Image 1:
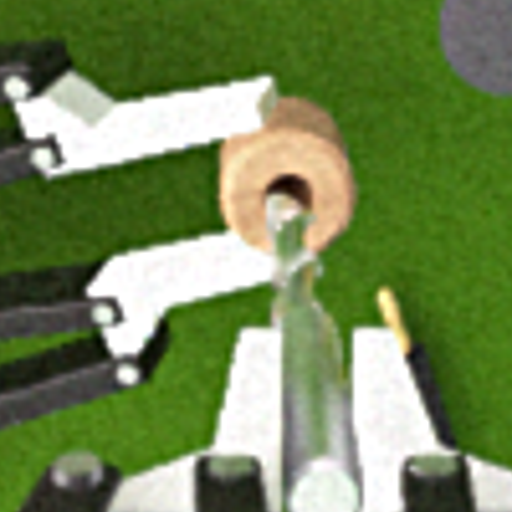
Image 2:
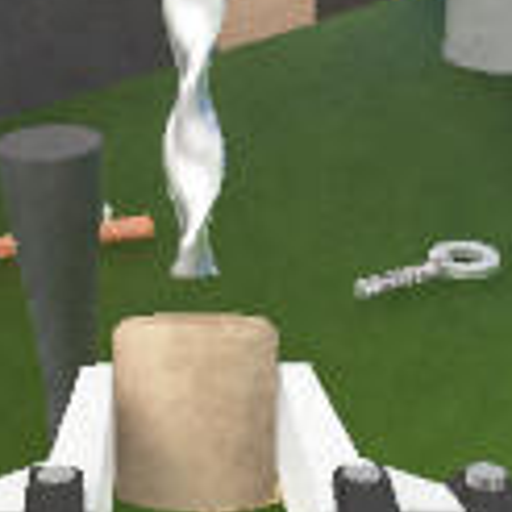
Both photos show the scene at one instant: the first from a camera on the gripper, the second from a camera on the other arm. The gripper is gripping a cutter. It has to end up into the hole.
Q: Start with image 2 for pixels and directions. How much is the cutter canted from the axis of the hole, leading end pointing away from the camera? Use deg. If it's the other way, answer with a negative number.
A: 0
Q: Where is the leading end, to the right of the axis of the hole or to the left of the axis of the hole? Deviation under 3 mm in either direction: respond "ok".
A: ok
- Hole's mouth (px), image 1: [288, 198]
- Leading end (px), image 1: [289, 209]
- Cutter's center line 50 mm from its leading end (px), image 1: [302, 313]
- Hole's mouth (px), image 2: [194, 319]
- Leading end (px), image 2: [194, 275]
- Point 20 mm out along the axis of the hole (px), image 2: [193, 195]
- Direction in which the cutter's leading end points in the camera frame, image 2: [0.01, 1.00, 0.09]
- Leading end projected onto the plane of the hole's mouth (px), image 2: [194, 319]
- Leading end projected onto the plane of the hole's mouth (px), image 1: [288, 198]
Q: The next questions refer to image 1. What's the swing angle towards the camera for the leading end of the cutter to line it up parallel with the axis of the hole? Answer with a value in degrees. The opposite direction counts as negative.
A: 0
